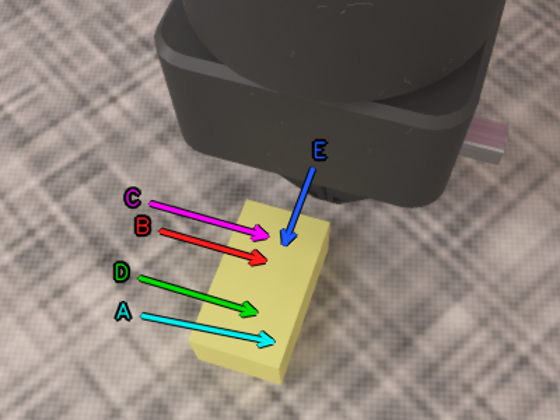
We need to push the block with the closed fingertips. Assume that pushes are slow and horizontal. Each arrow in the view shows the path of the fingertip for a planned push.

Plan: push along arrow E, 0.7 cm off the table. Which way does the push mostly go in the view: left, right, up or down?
down

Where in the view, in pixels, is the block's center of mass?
[263, 291]

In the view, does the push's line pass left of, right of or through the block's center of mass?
Through it

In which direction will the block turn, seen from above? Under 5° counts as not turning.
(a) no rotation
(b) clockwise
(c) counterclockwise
a
